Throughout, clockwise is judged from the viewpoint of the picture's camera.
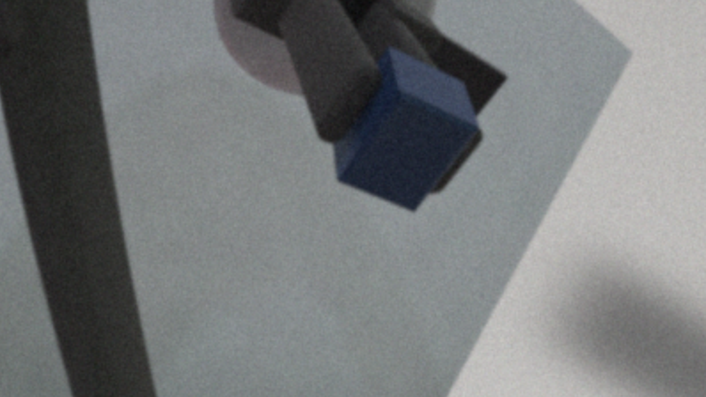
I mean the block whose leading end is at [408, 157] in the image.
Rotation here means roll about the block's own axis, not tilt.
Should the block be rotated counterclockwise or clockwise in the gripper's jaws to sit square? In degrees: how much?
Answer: 5° clockwise

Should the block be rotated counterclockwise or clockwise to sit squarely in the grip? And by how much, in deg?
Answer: 5° clockwise

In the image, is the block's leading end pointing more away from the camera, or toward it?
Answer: Toward
